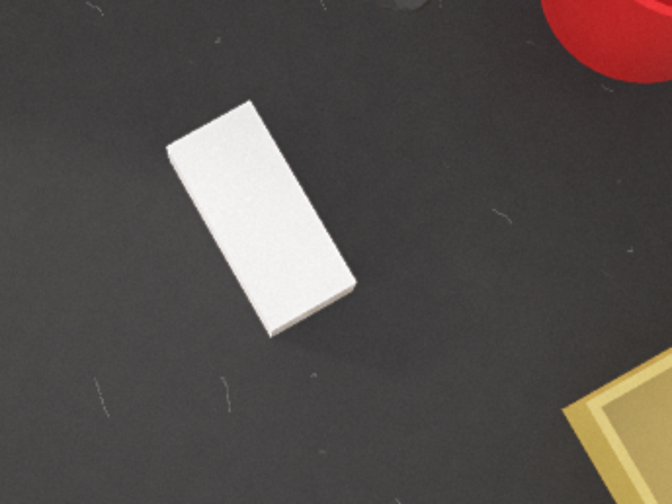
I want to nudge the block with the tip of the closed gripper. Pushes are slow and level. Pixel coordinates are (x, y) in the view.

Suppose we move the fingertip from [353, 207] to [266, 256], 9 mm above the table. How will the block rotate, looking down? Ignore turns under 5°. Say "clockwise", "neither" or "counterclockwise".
clockwise
